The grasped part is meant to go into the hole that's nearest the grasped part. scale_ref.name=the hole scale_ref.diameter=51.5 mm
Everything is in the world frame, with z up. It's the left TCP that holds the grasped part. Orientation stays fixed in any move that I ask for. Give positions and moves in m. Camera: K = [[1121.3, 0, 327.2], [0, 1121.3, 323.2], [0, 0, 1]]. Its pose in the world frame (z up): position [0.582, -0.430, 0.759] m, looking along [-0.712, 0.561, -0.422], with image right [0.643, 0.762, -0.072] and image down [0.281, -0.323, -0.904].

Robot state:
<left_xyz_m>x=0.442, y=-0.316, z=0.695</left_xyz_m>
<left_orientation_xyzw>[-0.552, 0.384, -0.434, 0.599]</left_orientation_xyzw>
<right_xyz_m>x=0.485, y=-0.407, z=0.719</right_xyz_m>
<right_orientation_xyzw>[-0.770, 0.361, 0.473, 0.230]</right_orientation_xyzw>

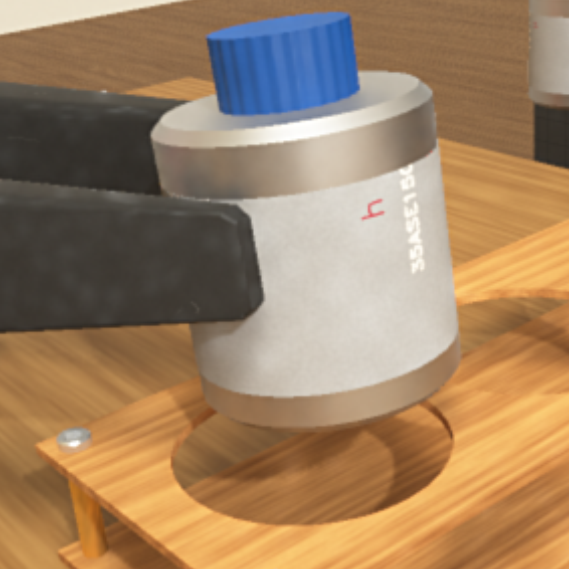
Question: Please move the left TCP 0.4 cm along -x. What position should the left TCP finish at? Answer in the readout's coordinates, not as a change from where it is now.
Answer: x=0.438, y=-0.316, z=0.695
